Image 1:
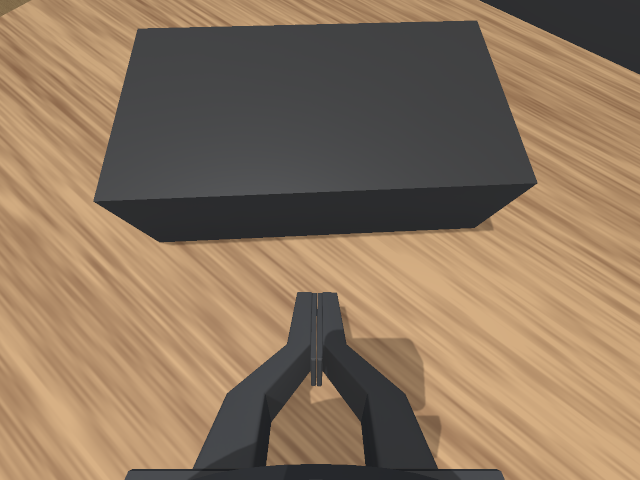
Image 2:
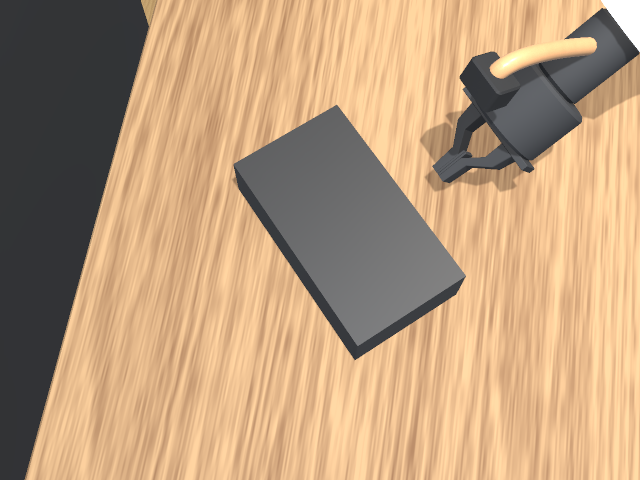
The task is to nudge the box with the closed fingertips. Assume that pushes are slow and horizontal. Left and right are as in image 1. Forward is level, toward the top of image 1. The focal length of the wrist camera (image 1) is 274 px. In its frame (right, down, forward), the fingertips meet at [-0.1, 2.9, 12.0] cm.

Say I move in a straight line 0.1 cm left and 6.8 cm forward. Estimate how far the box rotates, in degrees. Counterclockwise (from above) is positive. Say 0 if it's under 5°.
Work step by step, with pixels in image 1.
The push goes from [317, 306] to [316, 173].
In image 1, it goes mostly up.
The center of mass is at [315, 133]. Projected to the push's height, it's at [315, 128].
The push's line passes through the center of mass.
Pushing up, through the center of mass, slides it with almost no turn.
Answer: 0

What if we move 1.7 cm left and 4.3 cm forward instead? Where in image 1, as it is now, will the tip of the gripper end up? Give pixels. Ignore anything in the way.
[282, 217]

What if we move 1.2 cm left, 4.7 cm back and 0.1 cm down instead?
[285, 431]
